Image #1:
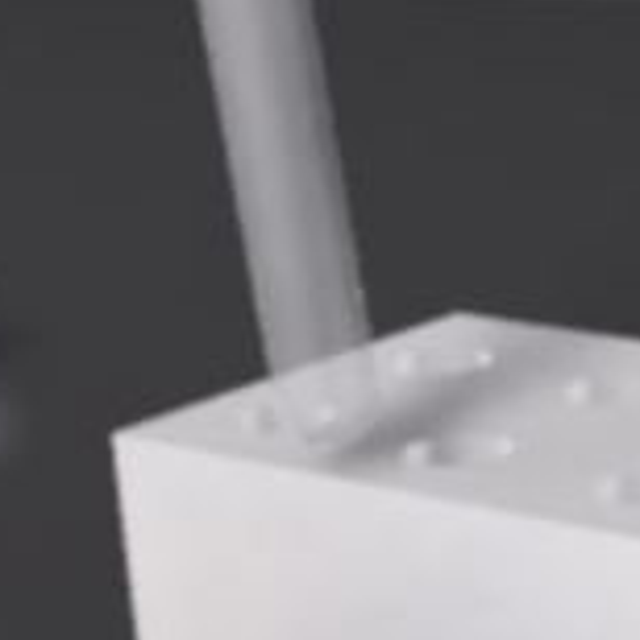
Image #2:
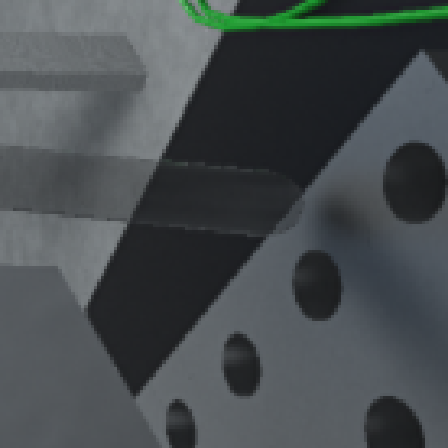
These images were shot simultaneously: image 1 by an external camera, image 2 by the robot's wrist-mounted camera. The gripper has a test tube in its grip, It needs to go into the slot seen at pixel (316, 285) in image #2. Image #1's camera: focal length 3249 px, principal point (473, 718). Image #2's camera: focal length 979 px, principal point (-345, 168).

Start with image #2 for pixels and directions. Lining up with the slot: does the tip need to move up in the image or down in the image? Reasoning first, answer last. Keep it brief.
Tip at (297, 206), slot at (316, 285)
Gap along the axis ≈ 1.9 mm
Pushed straight in, it lands at (313, 207)
Its miss has a component of 78.5 px up in the image
Scale that way ≈ 8.14 px/mm
Offset = 78.5 / 8.14 = 9.6 mm
Final answer: Down
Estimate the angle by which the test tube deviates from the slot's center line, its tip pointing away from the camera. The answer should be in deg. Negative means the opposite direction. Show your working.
Tip at (297, 206)
30 mm back along its center line: (50, 181)
If it were straight, that would be at (55, 203)
The difference has a component of 6.8 px farther from the camera
At about 3.3 px/mm, that's 6.8 / 3.3 = 2.1 mm
Its back end leans asin(2.1 / 30) = 4° that way, so its tip points closer to the camera
Final answer: -4
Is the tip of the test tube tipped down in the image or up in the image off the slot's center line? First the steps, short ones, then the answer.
Tip at (297, 206)
30 mm back along its center line: (50, 181)
If it were straight, that would be at (55, 203)
The difference has a component of 22.0 px up in the image
At about 8.01 px/mm, that's 22.0 / 8.01 = 2.7 mm
Its back end leans asin(2.7 / 30) = 5° that way, so its tip points down in the image
Final answer: Down
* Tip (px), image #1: (336, 444)
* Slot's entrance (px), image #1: (456, 450)
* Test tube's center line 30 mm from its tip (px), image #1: (269, 80)
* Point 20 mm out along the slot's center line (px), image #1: (436, 206)
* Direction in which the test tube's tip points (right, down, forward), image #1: [0.15, 0.89, 0.44]
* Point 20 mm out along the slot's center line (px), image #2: (153, 283)
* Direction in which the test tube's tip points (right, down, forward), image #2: [0.99, 0.10, -0.07]
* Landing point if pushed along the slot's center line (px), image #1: (338, 466)
